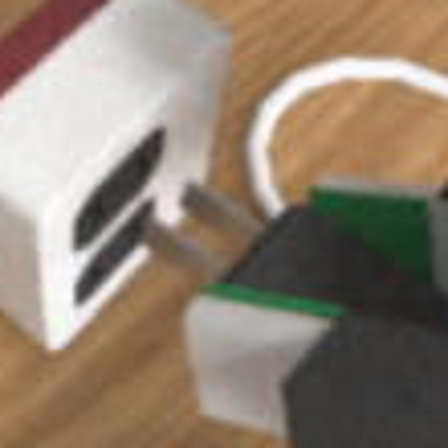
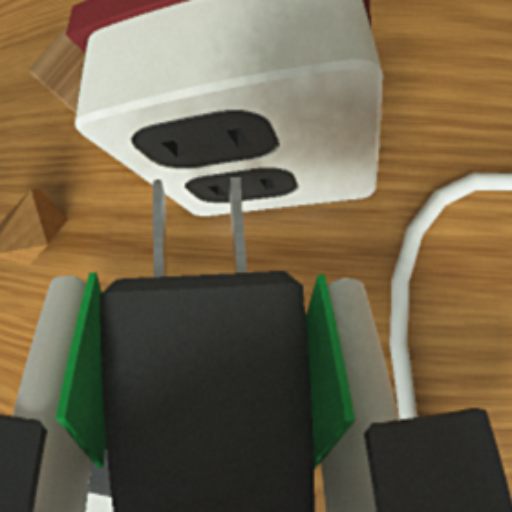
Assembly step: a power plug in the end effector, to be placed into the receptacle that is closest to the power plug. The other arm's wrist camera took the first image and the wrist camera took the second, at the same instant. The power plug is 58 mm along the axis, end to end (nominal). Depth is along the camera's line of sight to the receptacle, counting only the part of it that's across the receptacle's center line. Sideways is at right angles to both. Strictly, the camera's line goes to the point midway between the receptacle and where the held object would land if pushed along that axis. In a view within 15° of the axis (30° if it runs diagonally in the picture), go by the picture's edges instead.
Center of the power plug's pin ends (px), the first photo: (164, 209)
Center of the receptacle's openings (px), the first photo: (119, 190)
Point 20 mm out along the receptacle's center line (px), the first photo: (208, 255)
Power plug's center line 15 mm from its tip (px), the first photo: (236, 257)
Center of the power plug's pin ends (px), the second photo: (196, 183)
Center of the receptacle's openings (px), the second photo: (206, 143)
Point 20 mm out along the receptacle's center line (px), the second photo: (207, 248)
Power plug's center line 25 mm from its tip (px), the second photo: (203, 334)
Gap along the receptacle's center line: 9.8 mm
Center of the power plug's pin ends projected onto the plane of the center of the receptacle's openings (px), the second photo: (196, 132)
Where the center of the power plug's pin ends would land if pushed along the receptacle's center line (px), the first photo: (120, 177)
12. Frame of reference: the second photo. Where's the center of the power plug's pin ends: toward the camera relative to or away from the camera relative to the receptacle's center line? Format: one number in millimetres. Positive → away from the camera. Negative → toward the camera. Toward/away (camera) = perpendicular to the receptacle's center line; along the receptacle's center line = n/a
-4.5
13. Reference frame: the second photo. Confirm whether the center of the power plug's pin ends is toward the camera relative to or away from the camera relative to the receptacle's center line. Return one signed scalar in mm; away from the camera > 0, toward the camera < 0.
-4.5
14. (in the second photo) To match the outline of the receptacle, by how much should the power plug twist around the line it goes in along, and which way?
Anticlockwise, 20°.
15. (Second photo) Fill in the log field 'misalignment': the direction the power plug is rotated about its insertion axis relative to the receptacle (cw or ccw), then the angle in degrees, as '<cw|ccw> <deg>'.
cw 20
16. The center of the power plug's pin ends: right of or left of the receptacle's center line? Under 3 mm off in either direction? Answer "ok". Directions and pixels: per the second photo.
ok
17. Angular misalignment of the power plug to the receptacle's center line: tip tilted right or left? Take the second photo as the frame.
Left
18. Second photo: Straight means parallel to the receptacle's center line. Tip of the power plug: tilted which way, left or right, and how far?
2° to the left
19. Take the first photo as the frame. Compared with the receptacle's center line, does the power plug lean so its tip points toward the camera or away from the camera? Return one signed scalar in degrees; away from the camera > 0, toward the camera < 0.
-1
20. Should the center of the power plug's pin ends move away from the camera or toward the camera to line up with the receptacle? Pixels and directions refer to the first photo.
Away
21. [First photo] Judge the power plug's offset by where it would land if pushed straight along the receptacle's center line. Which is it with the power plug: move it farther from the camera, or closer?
Move it farther from the camera, 4.4 mm.
